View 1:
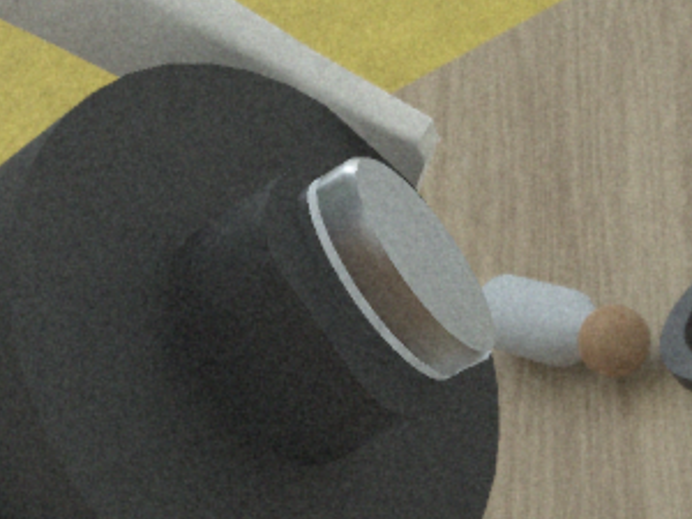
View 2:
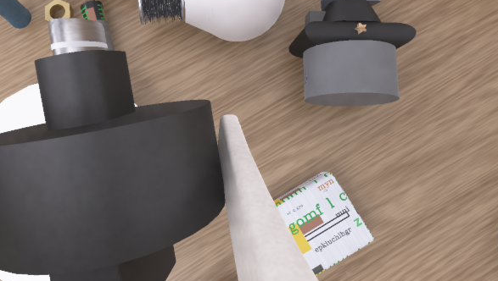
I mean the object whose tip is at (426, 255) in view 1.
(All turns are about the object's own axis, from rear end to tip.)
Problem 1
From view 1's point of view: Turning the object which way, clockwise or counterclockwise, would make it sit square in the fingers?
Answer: Counterclockwise
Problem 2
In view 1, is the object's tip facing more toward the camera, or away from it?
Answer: Toward
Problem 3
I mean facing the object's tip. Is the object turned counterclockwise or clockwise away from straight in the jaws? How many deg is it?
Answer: 18° clockwise
